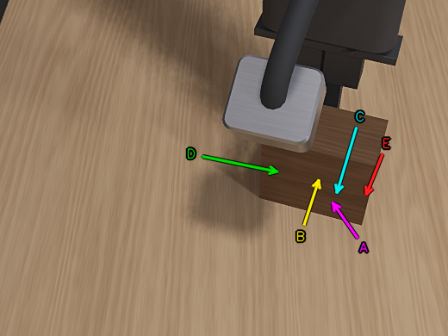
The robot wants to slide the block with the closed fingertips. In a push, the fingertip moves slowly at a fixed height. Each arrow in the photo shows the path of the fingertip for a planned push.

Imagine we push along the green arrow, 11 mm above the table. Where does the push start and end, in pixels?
From (203, 156) to (276, 171)

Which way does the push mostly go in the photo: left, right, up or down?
right

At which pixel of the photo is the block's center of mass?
(321, 160)

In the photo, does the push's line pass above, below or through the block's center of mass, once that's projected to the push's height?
Through it

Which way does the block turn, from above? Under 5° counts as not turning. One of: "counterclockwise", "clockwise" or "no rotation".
no rotation
